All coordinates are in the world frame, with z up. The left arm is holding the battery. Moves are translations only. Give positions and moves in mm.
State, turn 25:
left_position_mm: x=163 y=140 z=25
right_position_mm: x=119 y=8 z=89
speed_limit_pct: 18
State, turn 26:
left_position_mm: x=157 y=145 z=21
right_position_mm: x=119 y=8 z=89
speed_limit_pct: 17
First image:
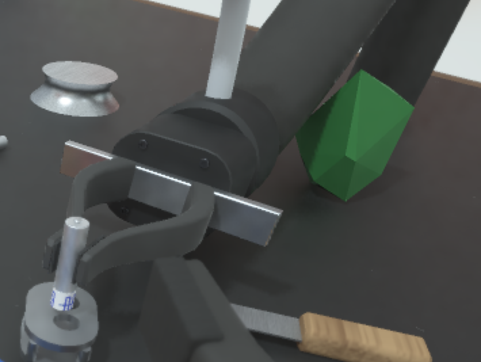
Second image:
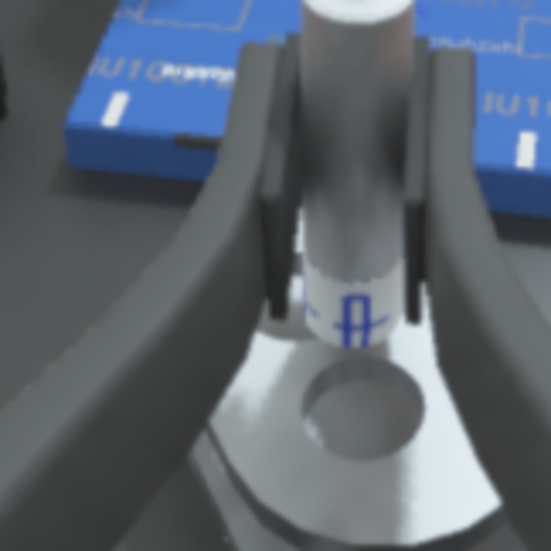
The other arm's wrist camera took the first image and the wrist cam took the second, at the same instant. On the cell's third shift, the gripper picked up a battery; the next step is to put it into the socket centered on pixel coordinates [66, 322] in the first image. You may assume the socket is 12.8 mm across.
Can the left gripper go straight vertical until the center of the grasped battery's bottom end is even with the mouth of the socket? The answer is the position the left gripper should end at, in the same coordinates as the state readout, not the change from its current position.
x=157 y=145 z=17

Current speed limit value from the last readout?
17%

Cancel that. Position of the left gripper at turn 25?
x=163 y=140 z=25

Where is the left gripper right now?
x=157 y=145 z=21
